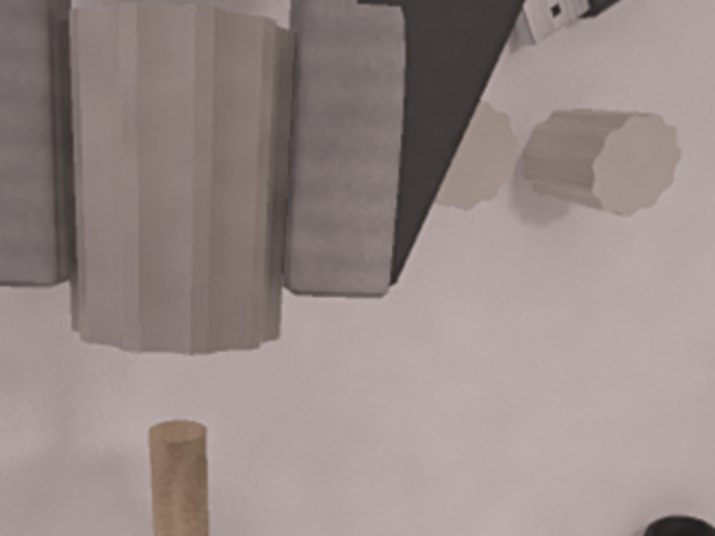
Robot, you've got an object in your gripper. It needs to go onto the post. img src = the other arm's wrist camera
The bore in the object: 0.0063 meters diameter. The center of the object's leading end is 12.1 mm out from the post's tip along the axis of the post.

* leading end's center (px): (177, 330)
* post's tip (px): (177, 430)
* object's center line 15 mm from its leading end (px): (179, 148)
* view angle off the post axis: 68.6°
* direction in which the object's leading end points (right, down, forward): [-0.04, 0.95, 0.31]
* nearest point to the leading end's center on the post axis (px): (173, 314)
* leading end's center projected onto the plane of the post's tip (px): (181, 457)
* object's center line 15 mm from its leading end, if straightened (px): (171, 148)

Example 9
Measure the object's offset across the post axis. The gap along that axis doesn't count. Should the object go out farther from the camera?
Yes

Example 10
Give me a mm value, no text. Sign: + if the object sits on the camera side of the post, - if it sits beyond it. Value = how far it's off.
6.9

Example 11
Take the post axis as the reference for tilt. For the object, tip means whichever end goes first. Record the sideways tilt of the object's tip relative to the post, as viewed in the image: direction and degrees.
Left, 2.5°

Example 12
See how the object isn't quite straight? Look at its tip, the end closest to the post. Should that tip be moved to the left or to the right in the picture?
Right

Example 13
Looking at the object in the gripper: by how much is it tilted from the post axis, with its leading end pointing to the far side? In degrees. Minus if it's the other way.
-1.3

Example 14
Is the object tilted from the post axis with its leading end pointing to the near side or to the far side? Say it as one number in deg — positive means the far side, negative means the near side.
-1.3
